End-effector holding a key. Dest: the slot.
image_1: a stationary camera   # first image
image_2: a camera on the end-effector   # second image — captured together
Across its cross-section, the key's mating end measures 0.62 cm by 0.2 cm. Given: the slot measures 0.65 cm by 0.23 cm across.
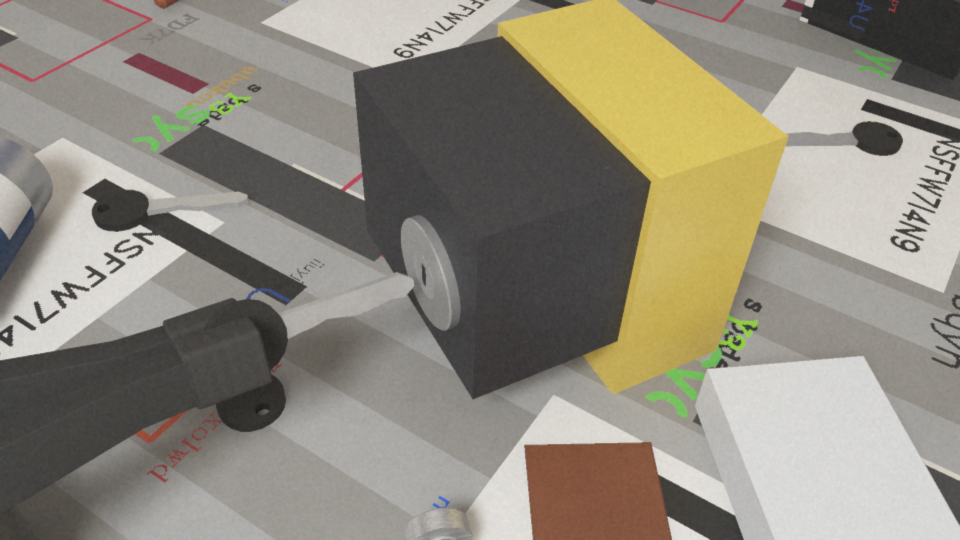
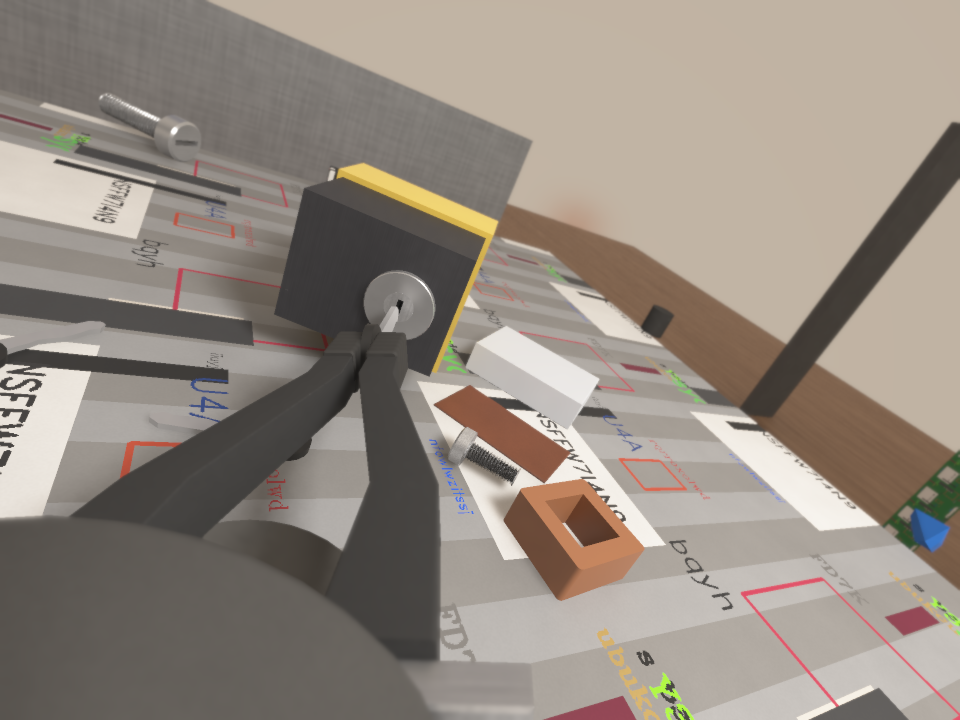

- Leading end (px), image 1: [411, 281]
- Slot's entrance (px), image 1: [424, 275]
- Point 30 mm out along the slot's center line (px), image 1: [305, 315]
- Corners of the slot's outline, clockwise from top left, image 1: [421, 262], [425, 268], [426, 287], [422, 281]
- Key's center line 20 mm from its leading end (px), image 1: [334, 308]
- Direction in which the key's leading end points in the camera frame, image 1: [0.86, -0.31, 0.40]
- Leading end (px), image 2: [395, 311]
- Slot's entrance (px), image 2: [398, 307]
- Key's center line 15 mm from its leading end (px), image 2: [388, 324]
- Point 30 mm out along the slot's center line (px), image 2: [377, 335]
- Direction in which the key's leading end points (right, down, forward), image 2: [0.03, -0.40, 0.92]
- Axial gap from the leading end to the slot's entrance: 3 mm
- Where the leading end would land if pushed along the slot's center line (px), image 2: [397, 308]
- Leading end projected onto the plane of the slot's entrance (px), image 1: [423, 277]
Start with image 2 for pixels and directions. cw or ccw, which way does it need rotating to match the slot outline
cw
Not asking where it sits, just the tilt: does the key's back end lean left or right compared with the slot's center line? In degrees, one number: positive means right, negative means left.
4
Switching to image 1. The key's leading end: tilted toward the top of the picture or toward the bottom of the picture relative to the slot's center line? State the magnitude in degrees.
Up, 1°
